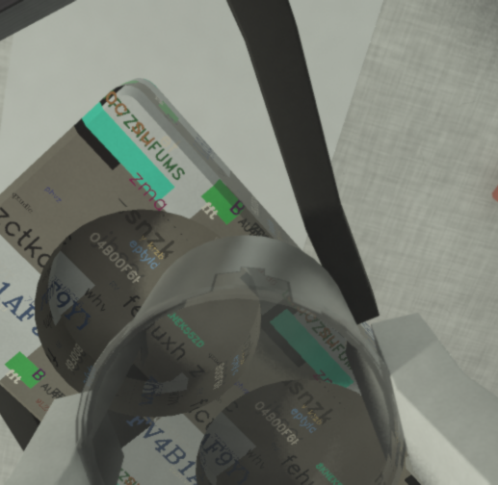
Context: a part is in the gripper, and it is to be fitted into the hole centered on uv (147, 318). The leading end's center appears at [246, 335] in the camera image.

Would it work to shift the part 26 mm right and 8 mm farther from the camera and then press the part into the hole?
No. That move goes the wrong way. Swing the part's rear end 3° farther from the camera, pivoting on its leading end. Move the part 26 mm left and 8 mm farther from the camera. Then guide it straight in.
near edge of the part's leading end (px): [266, 237]
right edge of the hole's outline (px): [258, 338]
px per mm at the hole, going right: 3.7
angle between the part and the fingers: 5°
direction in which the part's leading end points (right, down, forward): [0.03, -0.26, 0.97]
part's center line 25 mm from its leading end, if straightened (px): [245, 387]
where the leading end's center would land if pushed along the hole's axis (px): [246, 307]
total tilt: 3°
